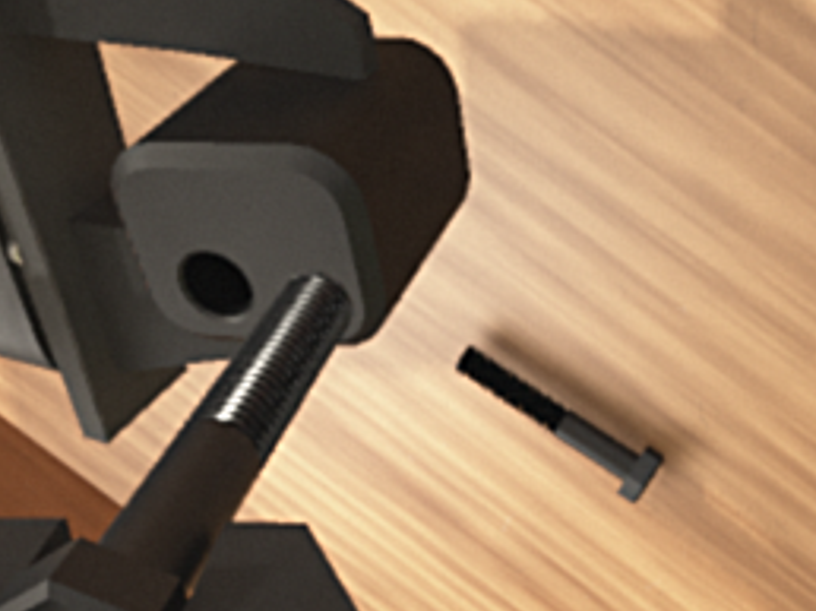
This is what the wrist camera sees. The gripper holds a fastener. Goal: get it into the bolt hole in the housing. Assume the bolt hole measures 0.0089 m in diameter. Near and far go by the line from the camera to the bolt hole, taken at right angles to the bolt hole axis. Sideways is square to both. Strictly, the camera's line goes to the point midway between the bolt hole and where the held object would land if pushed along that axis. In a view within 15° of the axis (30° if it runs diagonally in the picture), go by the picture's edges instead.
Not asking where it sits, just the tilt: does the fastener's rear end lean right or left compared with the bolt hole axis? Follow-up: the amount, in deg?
Right, 1 degree

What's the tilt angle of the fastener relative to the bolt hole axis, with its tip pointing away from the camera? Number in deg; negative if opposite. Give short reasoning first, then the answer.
Tip at (318, 303)
30 mm back along its center line: (215, 459)
If it were straight, that would be at (186, 479)
The difference has a component of 31.0 px towards the camera
At about 7.41 px/mm, that's 31.0 / 7.41 = 4.2 mm
Its rear end leans asin(4.2 / 30) = 8° that way, so its tip points away from the camera
Final answer: 8

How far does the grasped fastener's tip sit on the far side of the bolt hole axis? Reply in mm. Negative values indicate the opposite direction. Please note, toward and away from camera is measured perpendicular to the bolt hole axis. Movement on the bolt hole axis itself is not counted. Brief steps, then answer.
Tip at (318, 303), bolt hole at (215, 287)
Gap along the axis ≈ 9.0 mm
Pushed straight in, it lands at (349, 262)
Its miss has a component of 104.5 px towards the camera
Scale that way ≈ 6.49 px/mm
Offset = 104.5 / 6.49 = 16.1 mm
Final answer: -16.1
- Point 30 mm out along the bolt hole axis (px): (79, 438)
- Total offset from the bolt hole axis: 18.8 mm
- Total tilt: 8 degrees
